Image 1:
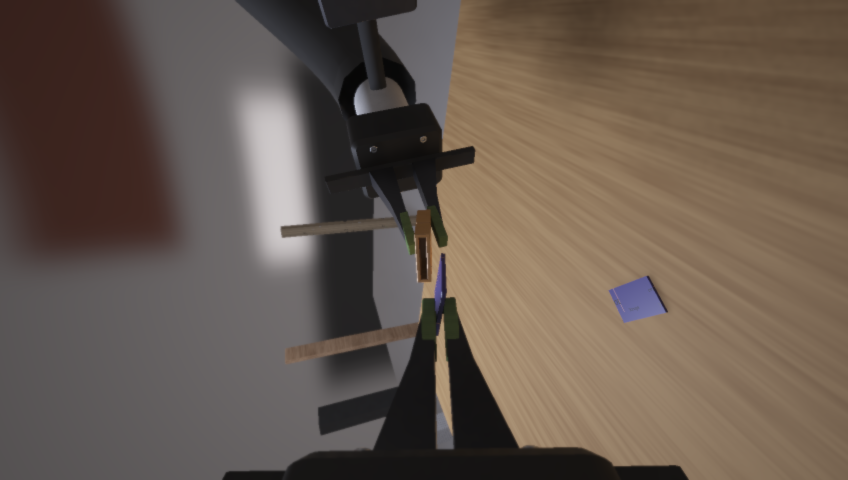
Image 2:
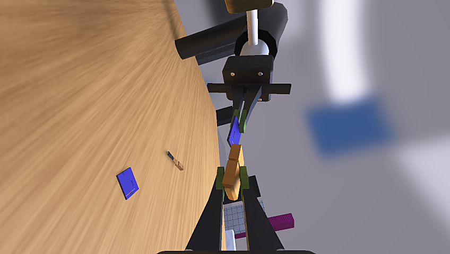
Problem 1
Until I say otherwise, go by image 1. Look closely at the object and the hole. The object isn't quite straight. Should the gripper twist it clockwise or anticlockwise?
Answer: anticlockwise
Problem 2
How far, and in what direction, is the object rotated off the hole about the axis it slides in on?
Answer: 9 degrees clockwise
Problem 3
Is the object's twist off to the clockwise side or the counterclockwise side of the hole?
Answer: clockwise
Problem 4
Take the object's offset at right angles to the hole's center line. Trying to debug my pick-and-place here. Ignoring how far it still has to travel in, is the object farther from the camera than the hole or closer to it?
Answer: Farther
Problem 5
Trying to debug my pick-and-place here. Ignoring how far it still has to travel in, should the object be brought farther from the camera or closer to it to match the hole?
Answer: Closer
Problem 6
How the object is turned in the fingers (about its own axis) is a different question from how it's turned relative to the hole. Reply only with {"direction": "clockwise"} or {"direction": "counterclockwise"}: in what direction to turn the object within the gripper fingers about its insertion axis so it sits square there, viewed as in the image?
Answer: {"direction": "counterclockwise"}
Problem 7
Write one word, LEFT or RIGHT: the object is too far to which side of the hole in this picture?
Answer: RIGHT
